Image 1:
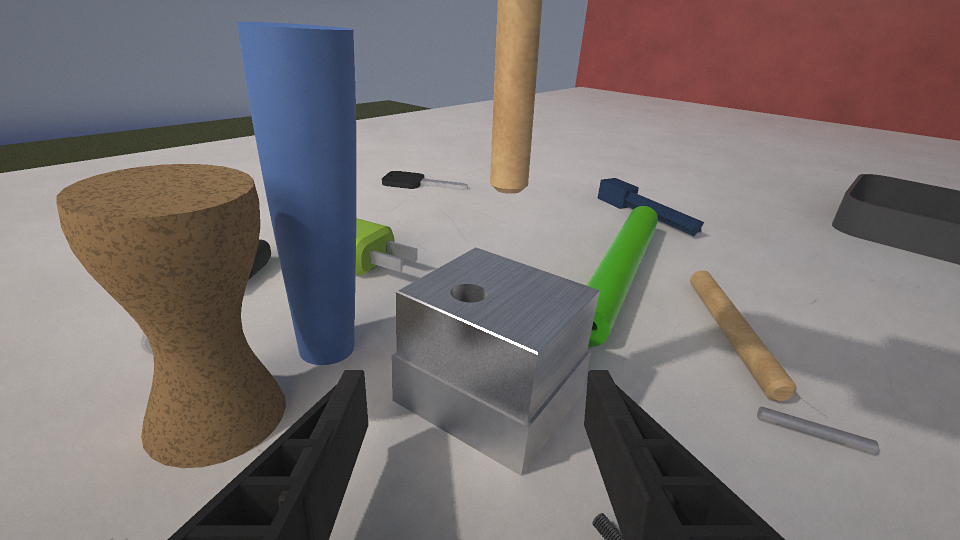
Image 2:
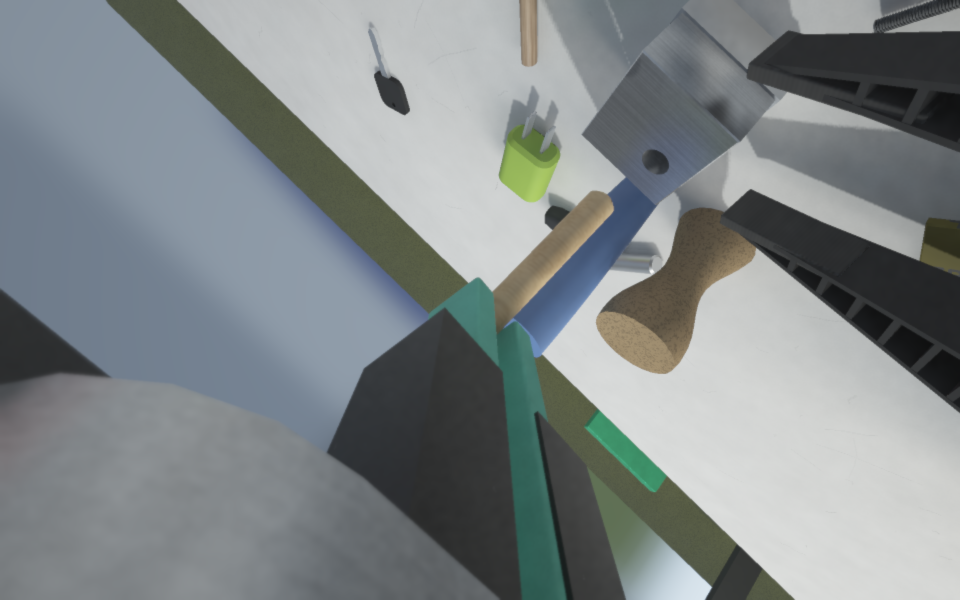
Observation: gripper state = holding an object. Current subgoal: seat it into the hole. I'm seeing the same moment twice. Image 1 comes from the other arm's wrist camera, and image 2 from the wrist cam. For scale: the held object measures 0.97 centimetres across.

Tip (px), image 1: (508, 190)
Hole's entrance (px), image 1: (468, 292)
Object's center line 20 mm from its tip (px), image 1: (513, 108)
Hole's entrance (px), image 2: (655, 162)
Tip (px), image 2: (603, 199)
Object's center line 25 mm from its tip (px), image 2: (554, 251)
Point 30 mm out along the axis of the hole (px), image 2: (606, 215)
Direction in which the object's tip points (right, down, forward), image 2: [0.68, -0.69, 0.26]
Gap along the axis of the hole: 31 mm
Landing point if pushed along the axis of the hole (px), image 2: (656, 142)
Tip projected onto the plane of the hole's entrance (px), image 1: (498, 294)
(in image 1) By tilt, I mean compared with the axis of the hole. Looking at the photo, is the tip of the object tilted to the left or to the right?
To the right.
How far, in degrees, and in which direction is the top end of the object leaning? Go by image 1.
2° to the left
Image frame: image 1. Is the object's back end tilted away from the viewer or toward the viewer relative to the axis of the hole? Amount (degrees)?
Away, 2°
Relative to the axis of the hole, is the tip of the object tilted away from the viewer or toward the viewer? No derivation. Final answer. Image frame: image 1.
Toward
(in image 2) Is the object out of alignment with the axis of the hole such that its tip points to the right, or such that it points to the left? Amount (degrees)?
Right, 1°
